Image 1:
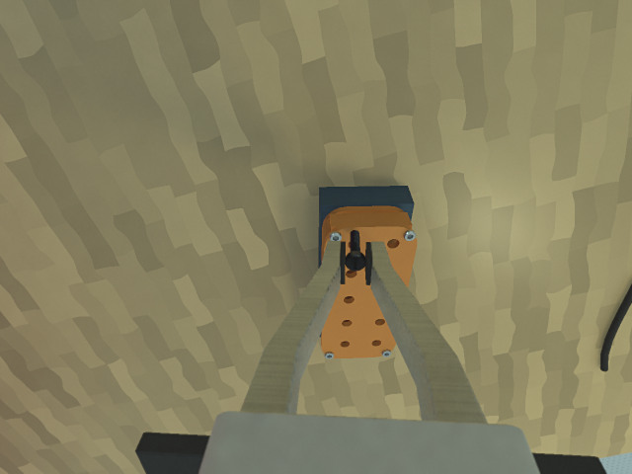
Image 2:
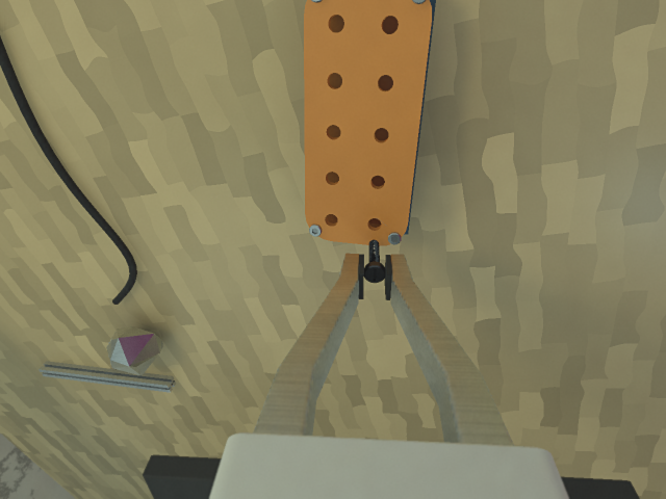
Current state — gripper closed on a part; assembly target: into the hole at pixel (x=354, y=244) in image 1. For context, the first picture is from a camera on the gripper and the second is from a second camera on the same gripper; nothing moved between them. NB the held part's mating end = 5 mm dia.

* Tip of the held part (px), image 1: (354, 233)
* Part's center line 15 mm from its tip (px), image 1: (355, 250)
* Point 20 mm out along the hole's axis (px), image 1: (359, 269)
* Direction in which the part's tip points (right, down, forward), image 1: [0.07, -0.53, 0.84]
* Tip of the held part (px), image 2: (373, 243)
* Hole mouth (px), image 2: (374, 224)
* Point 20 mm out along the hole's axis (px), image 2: (369, 242)
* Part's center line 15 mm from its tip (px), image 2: (374, 261)
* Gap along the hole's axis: 2.5 mm
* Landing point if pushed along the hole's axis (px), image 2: (374, 241)
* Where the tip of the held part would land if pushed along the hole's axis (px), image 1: (354, 230)
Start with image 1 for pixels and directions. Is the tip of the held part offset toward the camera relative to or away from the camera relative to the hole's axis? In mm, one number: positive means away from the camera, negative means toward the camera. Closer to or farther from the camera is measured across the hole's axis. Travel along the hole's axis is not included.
-9.0
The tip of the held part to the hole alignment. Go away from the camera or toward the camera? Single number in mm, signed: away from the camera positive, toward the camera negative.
9.0
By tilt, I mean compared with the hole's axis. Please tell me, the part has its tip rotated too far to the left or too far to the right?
Too far to the right.
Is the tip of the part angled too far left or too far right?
Too far right
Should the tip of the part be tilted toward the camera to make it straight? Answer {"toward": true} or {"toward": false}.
{"toward": true}
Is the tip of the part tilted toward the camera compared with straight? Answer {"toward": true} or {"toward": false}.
{"toward": false}
